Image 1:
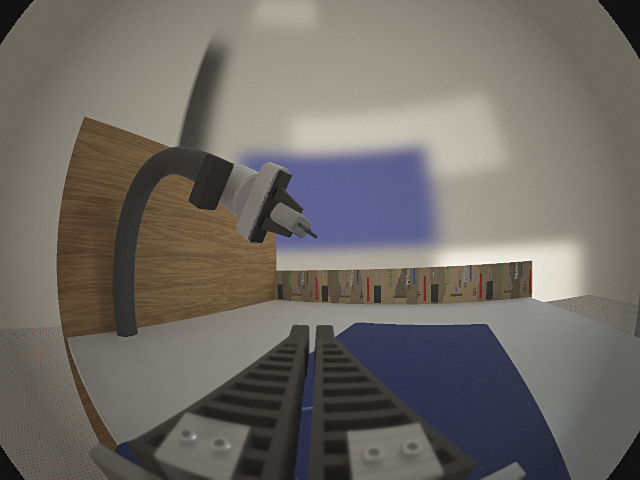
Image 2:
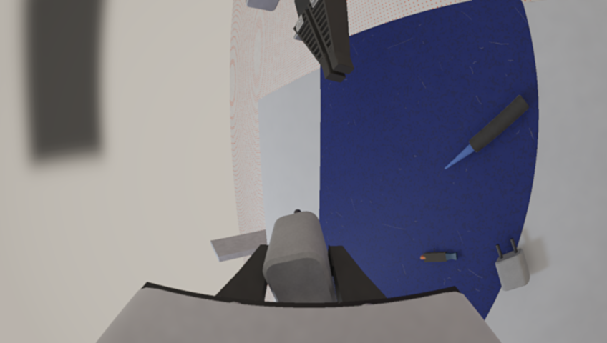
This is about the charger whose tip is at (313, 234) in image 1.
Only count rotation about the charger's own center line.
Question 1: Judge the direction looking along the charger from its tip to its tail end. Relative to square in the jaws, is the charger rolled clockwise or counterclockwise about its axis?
clockwise
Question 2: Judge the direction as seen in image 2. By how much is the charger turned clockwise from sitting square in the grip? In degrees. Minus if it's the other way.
-16
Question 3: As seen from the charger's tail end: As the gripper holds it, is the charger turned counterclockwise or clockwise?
counterclockwise
